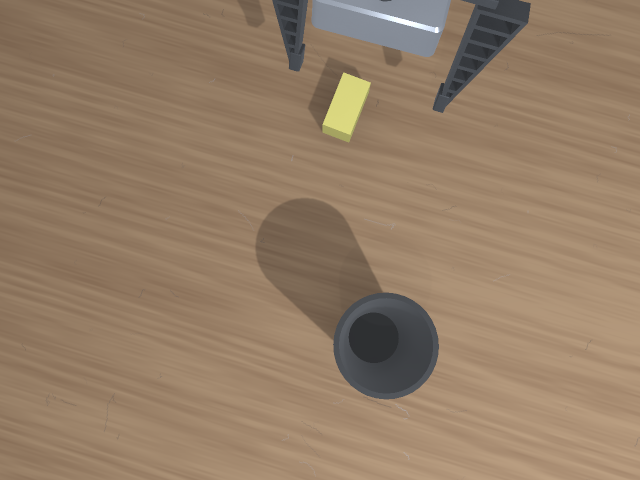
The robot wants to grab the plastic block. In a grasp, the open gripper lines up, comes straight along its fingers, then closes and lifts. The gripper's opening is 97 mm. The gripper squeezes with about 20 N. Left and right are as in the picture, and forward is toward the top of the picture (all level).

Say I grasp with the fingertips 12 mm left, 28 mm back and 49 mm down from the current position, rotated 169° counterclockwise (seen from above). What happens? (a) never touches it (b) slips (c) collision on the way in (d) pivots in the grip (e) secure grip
b
